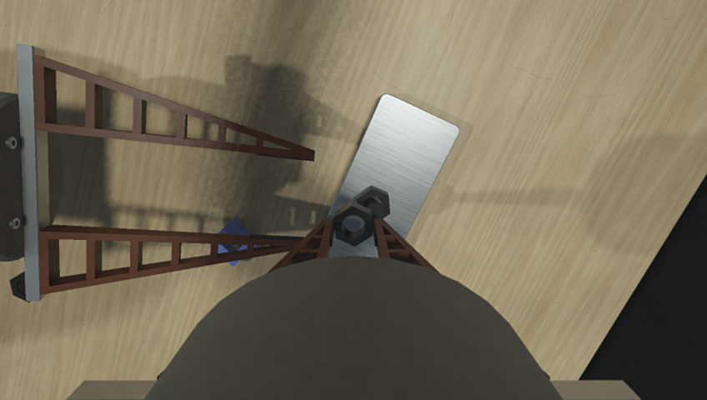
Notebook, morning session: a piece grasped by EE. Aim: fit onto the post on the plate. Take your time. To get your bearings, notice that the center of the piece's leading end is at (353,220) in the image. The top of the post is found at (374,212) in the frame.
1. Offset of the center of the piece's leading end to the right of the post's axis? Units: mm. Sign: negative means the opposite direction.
-12.2
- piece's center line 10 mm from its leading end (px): (353,226)
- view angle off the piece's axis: 18°
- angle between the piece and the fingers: 0°
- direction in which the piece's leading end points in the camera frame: [0.00, -0.26, 0.97]
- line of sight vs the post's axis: 16°
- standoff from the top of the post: 11.0 mm
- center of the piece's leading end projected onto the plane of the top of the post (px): (353,214)
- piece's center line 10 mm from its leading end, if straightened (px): (353,226)
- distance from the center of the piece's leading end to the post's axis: 12.2 mm
